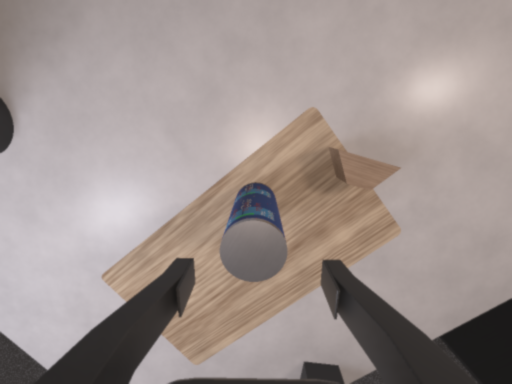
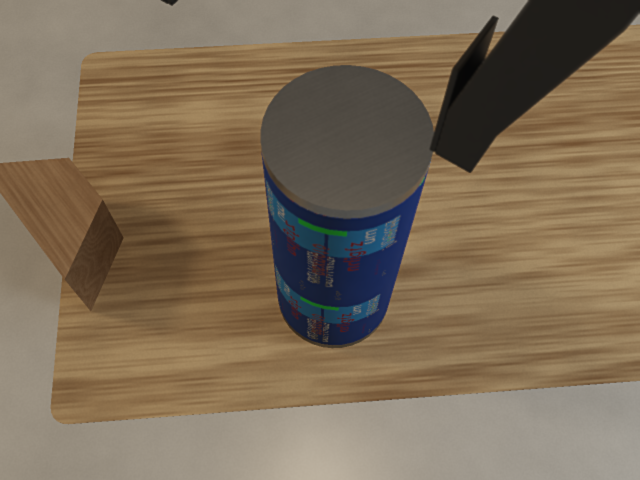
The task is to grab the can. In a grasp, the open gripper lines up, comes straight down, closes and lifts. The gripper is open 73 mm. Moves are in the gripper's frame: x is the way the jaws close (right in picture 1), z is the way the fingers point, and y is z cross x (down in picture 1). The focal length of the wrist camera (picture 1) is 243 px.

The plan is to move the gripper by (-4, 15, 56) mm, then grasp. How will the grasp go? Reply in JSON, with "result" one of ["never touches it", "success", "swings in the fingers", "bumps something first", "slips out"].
{"result": "success"}
